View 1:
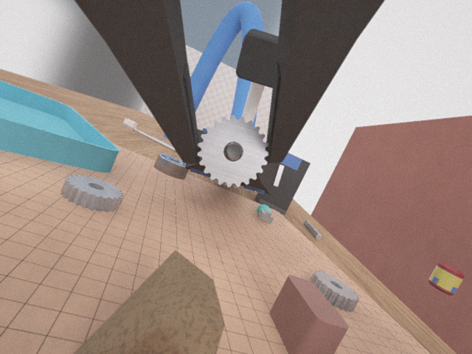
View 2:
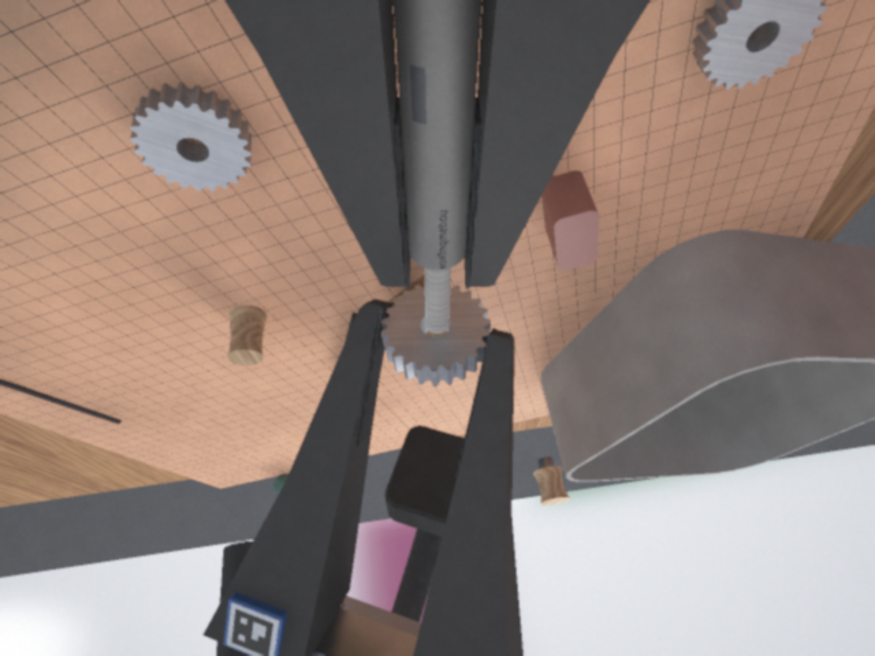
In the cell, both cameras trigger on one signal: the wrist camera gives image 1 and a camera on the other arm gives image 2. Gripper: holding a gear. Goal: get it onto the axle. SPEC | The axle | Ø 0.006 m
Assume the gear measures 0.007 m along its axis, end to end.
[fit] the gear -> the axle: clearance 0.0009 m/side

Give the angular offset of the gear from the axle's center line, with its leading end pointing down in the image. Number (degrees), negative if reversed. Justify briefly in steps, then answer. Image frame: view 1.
Leading end at (232, 152)
10 mm back along its center line: (233, 151)
If it were straight, that would be at (232, 150)
The difference has a component of 1.2 px down in the image
At about 2.6 px/mm, that's 1.2 / 2.6 = 0.5 mm
Its tail end leans asin(0.5 / 10) = 3° that way, so its leading end points up in the image
=> -3
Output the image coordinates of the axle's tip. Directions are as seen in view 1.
(234, 150)
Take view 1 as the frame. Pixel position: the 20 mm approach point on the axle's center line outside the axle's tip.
(234, 146)
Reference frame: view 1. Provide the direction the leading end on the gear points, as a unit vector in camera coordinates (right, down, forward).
[-0.04, -0.06, 1.00]
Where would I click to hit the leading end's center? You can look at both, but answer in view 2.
(435, 324)
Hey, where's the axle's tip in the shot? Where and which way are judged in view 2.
(437, 324)
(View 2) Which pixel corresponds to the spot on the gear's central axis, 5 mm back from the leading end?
(436, 335)
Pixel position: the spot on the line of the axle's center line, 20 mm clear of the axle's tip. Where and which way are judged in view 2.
(437, 366)
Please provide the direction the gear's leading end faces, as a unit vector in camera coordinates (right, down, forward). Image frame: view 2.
[-0.05, -0.57, -0.82]
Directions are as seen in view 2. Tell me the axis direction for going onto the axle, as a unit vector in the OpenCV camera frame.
[0.00, -0.60, -0.80]
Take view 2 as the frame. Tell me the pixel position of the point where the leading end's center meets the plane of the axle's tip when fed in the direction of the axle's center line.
(435, 321)
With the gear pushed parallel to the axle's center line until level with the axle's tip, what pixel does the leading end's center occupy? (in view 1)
(232, 152)
